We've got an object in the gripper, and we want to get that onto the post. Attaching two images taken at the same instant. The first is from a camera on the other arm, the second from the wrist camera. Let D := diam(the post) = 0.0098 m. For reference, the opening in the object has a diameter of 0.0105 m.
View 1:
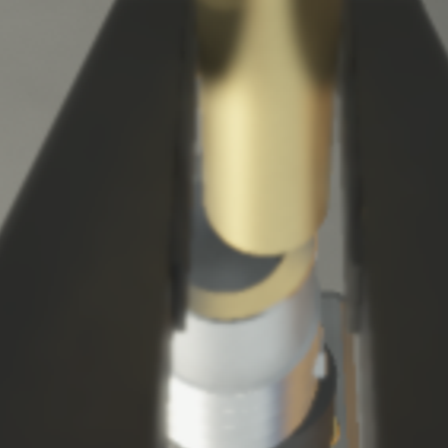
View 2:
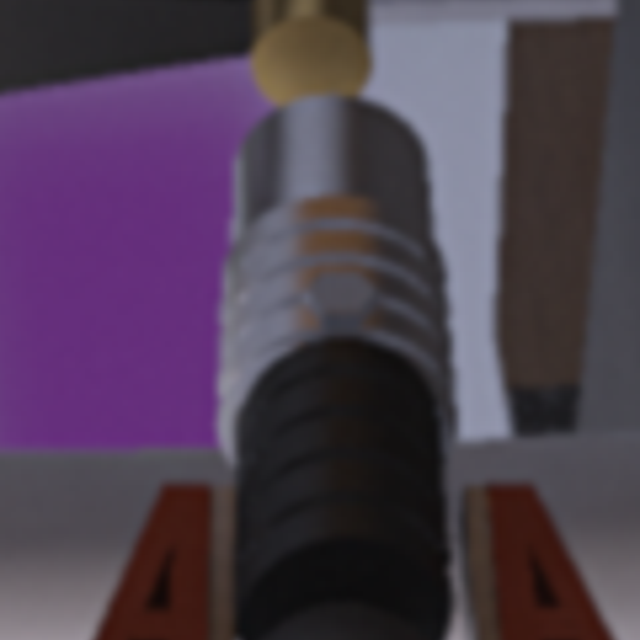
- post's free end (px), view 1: (267, 195)
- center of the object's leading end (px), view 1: (226, 233)
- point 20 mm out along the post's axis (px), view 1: (266, 307)
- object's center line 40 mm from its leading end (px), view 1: (231, 417)
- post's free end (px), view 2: (312, 65)
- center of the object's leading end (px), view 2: (332, 170)
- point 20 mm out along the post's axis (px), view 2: (311, 221)
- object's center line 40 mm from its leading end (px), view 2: (341, 561)
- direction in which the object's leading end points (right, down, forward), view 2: [0.01, -0.78, 0.63]
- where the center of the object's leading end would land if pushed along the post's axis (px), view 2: (331, 98)
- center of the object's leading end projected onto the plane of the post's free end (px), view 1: (224, 176)
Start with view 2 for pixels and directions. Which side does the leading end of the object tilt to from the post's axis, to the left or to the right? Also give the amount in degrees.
left, 1 degree
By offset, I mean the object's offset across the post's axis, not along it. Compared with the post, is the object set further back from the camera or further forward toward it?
Further back
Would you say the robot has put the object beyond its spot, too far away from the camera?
Yes
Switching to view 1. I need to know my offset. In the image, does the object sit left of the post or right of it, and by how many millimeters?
Left of it, 3.3 mm
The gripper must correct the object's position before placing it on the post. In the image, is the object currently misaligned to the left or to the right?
To the left
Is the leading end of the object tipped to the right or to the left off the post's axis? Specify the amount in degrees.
0 degrees
